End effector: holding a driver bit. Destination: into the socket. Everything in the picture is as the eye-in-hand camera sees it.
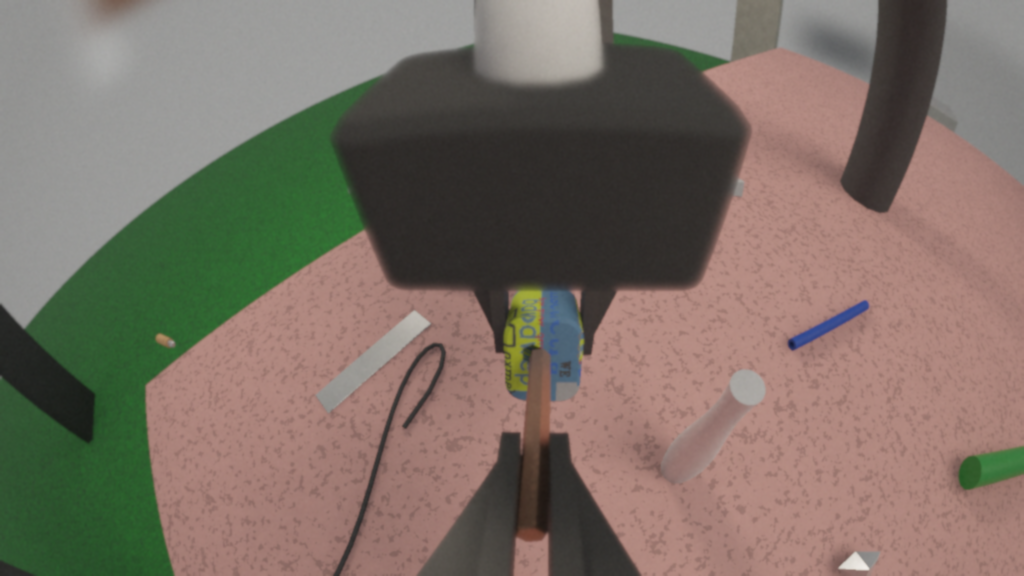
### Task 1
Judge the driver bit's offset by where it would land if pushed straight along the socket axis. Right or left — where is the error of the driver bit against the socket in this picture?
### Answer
Right
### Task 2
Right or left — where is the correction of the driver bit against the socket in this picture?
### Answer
Left
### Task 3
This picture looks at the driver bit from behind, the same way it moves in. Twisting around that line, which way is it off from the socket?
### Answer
Clockwise.
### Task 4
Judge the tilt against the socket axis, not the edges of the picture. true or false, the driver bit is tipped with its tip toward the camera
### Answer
true
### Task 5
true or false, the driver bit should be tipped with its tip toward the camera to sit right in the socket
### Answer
false
